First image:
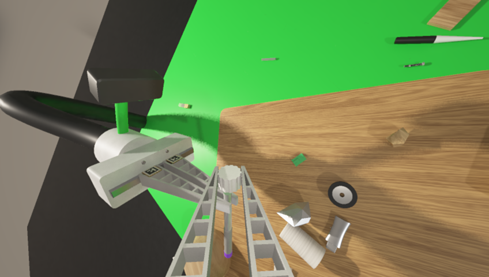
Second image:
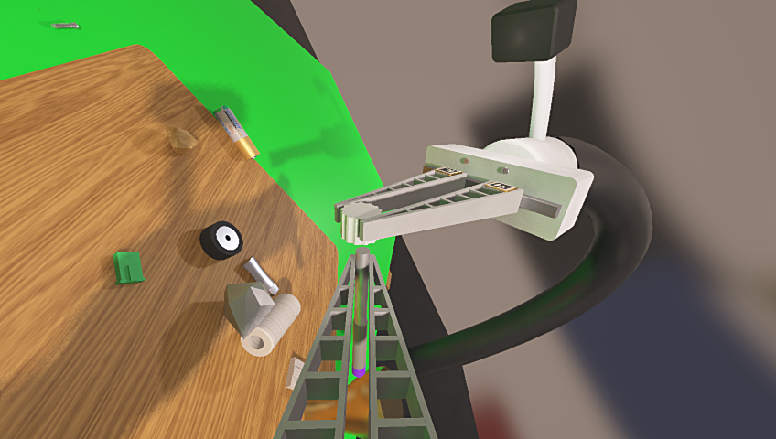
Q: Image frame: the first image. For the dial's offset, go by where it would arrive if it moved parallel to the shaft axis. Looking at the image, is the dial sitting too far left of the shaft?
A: No
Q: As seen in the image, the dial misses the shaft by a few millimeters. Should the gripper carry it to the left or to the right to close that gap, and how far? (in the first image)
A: To the left, 2 mm
